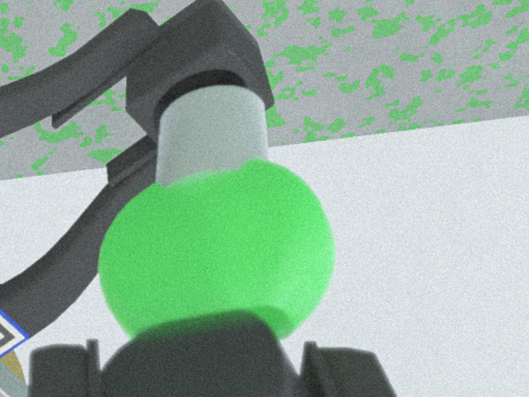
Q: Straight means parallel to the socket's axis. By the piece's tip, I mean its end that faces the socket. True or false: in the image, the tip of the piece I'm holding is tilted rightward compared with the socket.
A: True
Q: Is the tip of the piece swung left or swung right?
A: It's swung right.
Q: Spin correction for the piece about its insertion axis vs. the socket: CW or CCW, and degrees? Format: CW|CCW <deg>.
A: CCW 14.8
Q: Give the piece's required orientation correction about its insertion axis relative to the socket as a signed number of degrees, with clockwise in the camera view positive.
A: -14.8°
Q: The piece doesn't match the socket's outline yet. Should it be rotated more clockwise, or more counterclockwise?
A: It should be rotated more counterclockwise.
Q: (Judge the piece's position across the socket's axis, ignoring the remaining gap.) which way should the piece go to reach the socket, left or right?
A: left
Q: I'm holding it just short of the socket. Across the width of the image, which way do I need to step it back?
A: To the left.
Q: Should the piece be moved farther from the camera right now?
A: Yes
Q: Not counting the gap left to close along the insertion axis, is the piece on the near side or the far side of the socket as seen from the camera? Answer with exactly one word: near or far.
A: near
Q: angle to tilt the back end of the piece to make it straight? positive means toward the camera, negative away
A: +7.0°
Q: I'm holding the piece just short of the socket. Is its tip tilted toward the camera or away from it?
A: Toward the camera.
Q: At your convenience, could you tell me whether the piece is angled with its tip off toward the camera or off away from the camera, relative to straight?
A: Toward
